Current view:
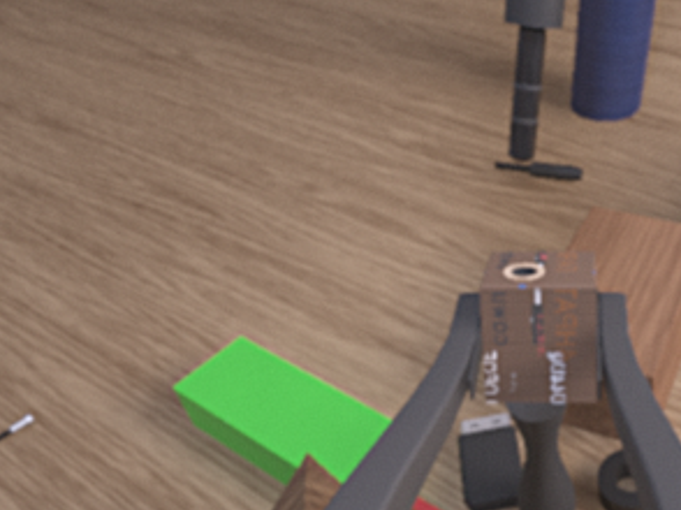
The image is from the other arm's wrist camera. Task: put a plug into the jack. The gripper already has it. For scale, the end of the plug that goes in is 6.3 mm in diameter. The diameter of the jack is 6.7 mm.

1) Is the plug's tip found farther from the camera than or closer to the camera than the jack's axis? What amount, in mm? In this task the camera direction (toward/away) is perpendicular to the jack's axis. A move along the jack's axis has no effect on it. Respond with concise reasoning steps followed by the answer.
Tip at (520, 159), jack at (524, 271)
Gap along the axis ≈ 28.0 mm
Pushed straight in, it lands at (524, 271)
Its miss has a component of 0.1 px farther from the camera
Scale that way ≈ 1.61 px/mm
Offset = 0.1 / 1.61 = 0.1 mm
Final answer: farther, 0.1 mm

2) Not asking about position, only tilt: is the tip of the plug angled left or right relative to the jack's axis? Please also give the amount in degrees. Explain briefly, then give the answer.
Tip at (520, 159)
30 mm back along its center line: (533, 25)
If it were straight, that would be at (516, 24)
The difference has a component of 16.5 px right
At about 4.63 px/mm, that's 16.5 / 4.63 = 3.6 mm
Its back end leans asin(3.6 / 30) = 7° that way, so its tip points left
Final answer: left, 7°

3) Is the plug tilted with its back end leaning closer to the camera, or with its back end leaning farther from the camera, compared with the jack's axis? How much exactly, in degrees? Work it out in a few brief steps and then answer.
If it were straight, the plug would be seen about 76° from end-on
It's seen about 76° from end-on
Its back end leans 76 - 76 = 0°
Final answer: 0°
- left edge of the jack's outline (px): (510, 272)
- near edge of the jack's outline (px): (524, 277)
